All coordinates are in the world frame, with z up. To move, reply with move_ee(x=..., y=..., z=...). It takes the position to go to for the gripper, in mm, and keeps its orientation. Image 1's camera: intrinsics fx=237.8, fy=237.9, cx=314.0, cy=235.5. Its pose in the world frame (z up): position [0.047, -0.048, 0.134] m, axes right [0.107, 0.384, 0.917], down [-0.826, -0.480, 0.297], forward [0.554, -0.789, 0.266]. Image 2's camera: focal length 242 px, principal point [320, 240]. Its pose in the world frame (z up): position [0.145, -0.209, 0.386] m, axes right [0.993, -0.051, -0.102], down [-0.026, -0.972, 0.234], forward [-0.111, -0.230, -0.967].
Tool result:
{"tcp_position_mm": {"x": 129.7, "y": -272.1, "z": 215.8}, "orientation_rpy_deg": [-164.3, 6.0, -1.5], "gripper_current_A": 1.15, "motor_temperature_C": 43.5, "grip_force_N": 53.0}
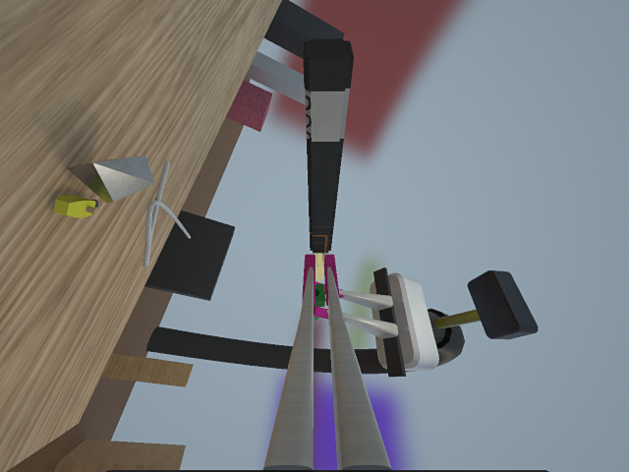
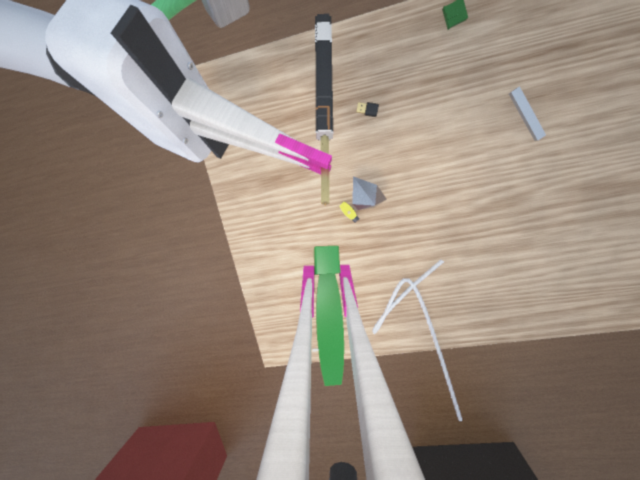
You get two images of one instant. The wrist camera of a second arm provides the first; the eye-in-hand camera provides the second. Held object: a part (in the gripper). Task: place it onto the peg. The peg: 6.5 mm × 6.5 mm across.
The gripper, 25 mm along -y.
move_ee(x=129.7, y=-297.1, z=215.8)
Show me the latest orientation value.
[-164.3, 6.0, -1.5]
